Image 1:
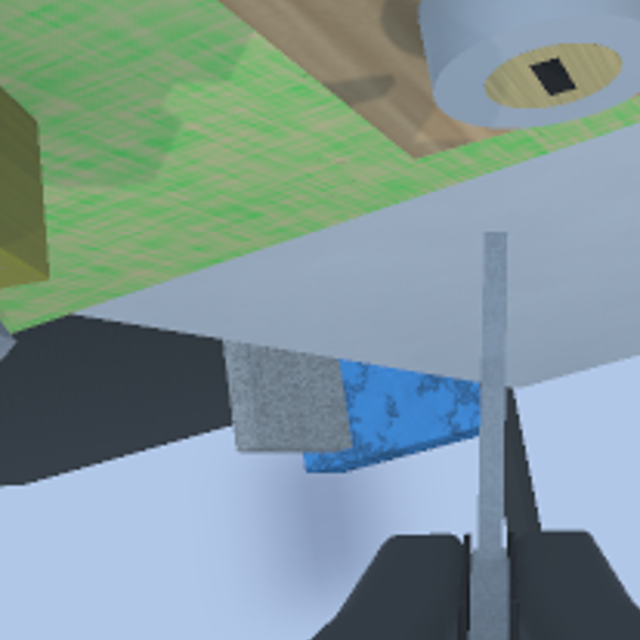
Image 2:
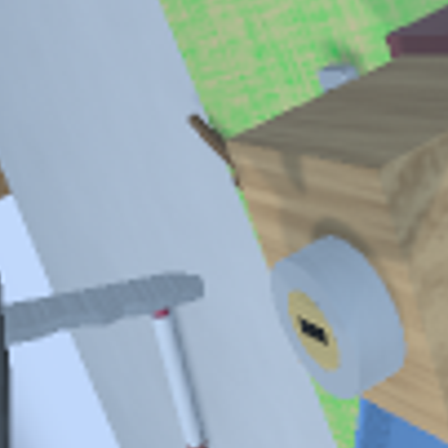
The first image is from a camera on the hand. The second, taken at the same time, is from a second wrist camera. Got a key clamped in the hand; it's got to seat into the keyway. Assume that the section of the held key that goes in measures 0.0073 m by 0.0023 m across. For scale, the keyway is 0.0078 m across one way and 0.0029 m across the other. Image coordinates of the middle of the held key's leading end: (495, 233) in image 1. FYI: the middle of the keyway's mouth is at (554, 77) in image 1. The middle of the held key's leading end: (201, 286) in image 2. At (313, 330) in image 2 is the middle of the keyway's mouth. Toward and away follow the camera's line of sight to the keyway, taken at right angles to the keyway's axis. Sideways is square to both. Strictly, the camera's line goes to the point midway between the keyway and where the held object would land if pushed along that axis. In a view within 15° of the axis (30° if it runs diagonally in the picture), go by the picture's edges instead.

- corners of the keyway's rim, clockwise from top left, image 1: (528, 65), (558, 56), (577, 88), (549, 96)
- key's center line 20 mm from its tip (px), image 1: (492, 435)
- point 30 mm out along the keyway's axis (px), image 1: (624, 386)
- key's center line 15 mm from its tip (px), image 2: (102, 307)
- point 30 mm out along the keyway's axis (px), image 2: (128, 427)
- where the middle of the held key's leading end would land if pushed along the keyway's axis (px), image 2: (264, 255)
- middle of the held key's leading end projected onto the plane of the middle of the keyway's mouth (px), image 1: (476, 137)

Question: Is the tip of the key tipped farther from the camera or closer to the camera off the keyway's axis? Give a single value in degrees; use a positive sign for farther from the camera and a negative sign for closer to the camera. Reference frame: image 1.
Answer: -6

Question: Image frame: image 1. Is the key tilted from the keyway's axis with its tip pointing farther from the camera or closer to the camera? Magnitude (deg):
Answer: 6 deg closer

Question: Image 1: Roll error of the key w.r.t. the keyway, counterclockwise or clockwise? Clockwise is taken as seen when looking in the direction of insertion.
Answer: clockwise

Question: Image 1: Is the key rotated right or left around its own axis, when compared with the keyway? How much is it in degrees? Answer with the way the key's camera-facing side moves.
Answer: 17 deg right

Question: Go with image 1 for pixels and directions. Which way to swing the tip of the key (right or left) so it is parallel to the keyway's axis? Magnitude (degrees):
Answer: 13 deg left

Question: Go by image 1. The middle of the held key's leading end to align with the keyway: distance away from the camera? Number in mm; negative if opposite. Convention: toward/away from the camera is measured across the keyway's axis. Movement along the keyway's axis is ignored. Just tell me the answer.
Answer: -11

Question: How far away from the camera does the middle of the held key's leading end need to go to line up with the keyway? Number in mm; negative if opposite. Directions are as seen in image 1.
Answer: -11

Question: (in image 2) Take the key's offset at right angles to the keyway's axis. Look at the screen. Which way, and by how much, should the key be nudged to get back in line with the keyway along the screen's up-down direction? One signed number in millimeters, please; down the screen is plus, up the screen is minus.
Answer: +13 mm

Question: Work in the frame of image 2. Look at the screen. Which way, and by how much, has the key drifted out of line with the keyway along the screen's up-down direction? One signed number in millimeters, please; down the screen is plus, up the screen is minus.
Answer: -13 mm
